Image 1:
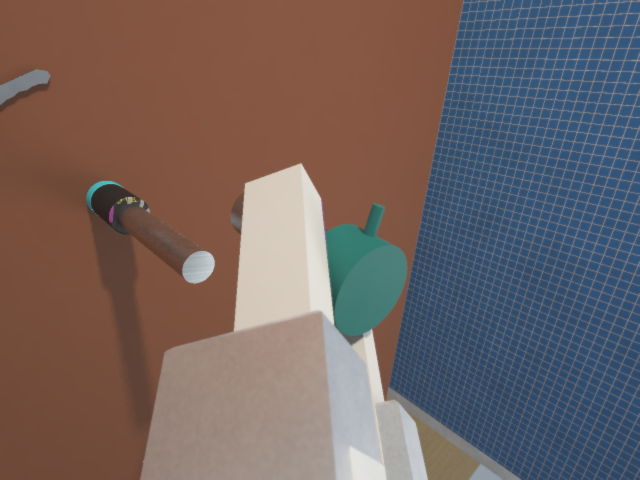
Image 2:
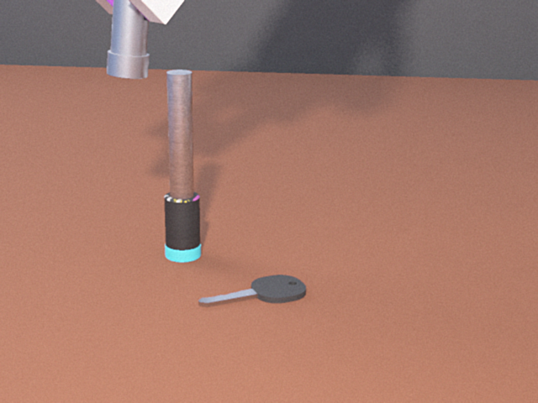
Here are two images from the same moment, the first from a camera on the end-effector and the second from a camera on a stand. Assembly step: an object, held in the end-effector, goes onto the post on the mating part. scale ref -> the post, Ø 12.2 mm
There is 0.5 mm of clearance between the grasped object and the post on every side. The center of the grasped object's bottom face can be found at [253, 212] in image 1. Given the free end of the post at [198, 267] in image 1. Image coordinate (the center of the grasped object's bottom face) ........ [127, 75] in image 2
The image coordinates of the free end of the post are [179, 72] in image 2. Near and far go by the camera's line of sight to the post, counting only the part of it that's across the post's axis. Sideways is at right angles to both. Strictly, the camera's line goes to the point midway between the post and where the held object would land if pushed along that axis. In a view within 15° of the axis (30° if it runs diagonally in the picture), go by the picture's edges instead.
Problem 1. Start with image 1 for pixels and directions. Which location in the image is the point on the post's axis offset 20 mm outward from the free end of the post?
[230, 290]

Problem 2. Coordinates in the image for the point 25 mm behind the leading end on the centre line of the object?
[292, 237]

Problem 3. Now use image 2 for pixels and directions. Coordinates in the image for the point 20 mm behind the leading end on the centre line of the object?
[129, 32]

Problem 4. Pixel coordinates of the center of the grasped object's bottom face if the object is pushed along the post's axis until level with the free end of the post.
[127, 78]

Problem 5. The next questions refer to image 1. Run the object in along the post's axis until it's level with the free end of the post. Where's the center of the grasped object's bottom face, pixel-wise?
[251, 210]

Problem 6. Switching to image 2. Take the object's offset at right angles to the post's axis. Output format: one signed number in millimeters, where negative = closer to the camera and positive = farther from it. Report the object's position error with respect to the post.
-12.6

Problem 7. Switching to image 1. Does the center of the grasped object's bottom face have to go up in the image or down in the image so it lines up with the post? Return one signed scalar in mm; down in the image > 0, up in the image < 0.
26.9
